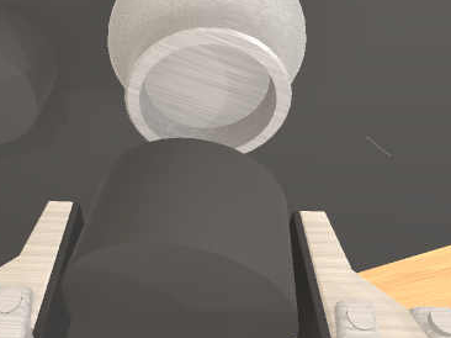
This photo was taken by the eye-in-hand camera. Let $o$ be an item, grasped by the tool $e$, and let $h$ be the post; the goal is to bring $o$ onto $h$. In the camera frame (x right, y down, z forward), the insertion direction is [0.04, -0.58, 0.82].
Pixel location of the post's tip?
(207, 104)
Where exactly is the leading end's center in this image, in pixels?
(191, 208)
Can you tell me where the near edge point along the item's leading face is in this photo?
(190, 137)
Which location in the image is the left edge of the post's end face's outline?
(128, 104)
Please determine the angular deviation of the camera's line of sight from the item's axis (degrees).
51°
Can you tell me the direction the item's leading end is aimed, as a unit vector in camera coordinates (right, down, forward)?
[0.15, -0.54, 0.83]
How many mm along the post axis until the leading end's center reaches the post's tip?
17 mm
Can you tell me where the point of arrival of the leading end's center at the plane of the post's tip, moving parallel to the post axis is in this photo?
(192, 161)
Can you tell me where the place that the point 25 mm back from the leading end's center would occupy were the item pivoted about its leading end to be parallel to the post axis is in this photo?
(190, 304)
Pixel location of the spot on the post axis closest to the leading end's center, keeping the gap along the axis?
(208, 148)
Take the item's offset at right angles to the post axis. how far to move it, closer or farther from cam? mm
closer, 22 mm
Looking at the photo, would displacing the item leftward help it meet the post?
No
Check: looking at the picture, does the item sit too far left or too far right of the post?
Too far left
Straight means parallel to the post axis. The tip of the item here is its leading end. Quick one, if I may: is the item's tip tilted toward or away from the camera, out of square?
Away
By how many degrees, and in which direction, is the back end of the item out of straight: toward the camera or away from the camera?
2°, toward the camera
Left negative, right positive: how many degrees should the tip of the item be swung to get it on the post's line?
-6°
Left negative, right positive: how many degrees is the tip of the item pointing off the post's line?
6°
